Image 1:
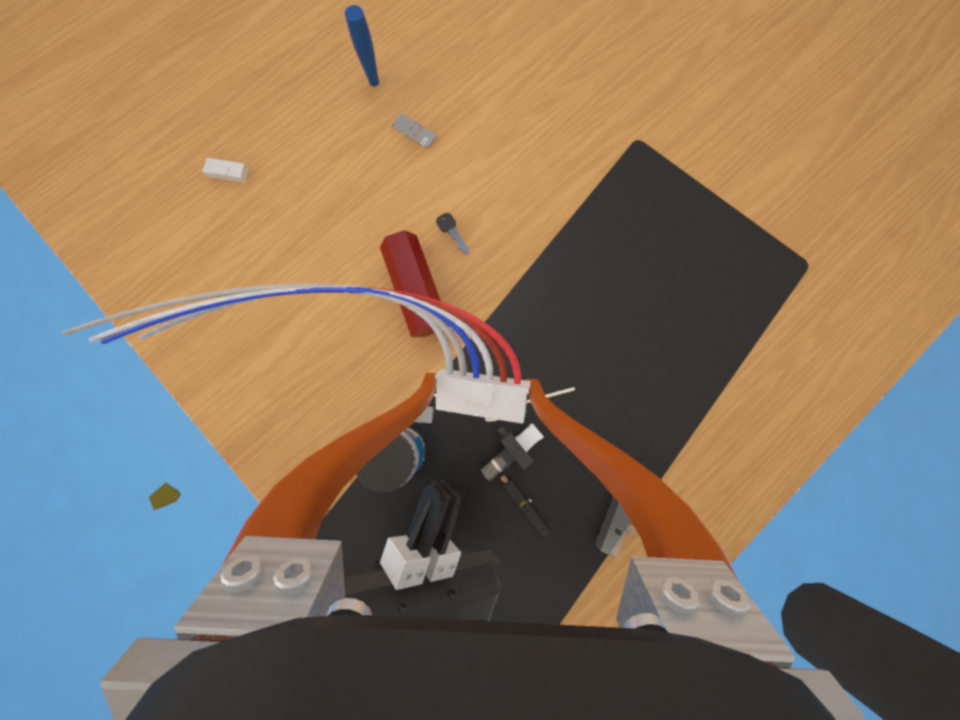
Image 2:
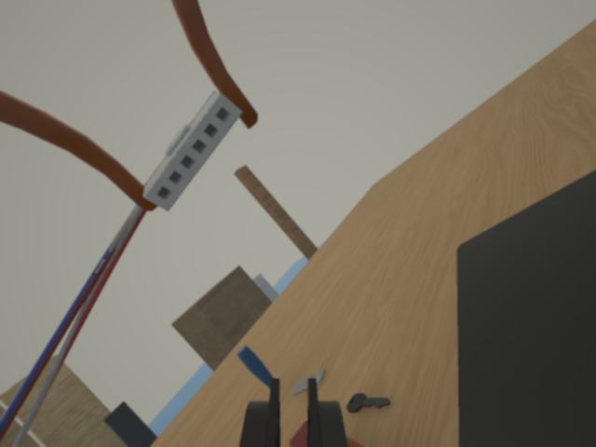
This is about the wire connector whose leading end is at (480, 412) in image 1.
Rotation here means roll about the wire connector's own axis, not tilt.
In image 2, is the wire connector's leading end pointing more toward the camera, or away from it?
toward
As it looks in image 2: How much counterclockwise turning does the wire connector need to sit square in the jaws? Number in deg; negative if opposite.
-12
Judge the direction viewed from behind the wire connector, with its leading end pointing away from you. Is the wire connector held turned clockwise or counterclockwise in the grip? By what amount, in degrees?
clockwise, 12°
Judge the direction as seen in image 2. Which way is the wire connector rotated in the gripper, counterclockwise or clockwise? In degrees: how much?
counterclockwise, 12°
